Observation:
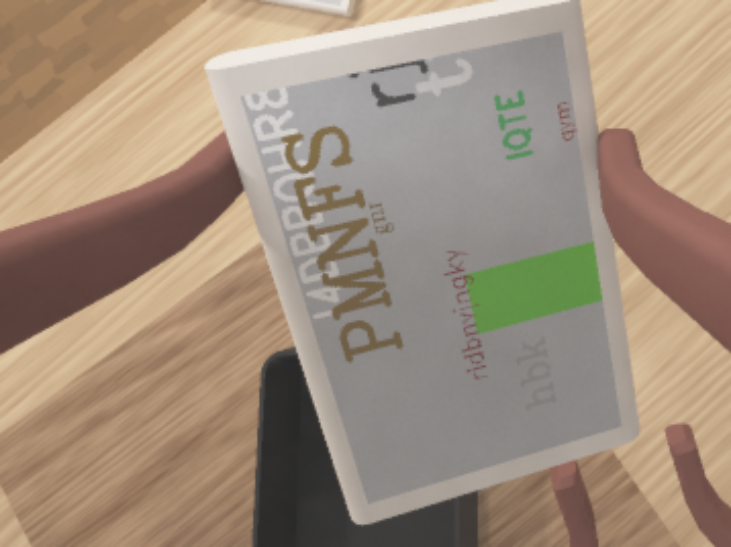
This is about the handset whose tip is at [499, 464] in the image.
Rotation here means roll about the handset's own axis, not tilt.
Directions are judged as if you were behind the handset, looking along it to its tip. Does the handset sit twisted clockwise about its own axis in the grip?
No
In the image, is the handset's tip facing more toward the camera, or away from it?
Away
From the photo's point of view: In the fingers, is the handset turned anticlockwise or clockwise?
Anticlockwise
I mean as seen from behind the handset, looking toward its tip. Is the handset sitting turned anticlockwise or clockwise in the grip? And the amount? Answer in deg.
Anticlockwise, 13 degrees
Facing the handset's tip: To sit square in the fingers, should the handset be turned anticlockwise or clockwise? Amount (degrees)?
Anticlockwise, 13 degrees
